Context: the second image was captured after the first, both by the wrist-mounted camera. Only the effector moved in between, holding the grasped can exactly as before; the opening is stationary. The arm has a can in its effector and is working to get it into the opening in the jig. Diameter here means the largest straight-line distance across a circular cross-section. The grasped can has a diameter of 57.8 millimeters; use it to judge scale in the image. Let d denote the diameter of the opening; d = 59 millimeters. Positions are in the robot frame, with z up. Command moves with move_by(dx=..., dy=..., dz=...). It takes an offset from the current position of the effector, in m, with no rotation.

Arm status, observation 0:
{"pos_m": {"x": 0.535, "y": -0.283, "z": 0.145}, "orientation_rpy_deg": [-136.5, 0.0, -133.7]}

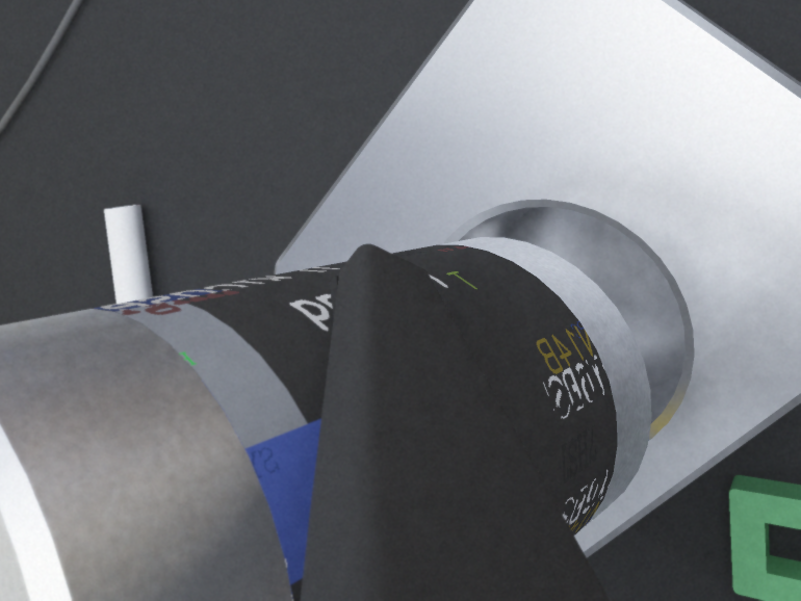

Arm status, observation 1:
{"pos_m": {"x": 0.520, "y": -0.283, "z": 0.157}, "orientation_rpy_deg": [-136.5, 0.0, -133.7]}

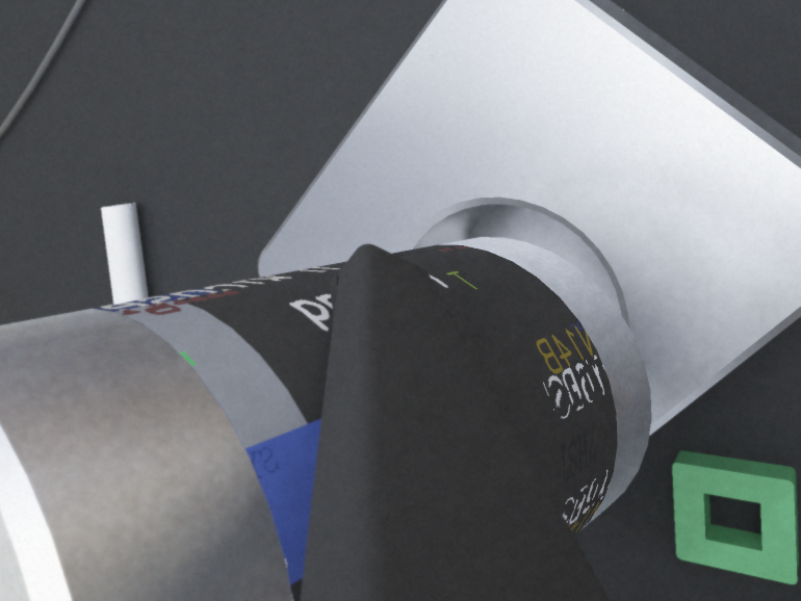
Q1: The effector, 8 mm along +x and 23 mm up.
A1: move_by(dx=0.008, dy=0.000, dz=0.023)
